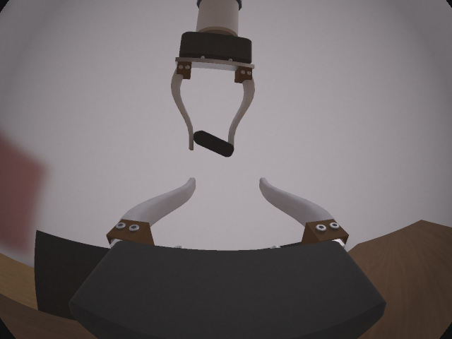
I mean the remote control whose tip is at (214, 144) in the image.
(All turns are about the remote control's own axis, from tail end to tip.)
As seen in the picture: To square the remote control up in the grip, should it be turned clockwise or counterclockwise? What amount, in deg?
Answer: 24° counterclockwise

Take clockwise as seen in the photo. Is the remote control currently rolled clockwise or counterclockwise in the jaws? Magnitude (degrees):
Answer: 24° clockwise
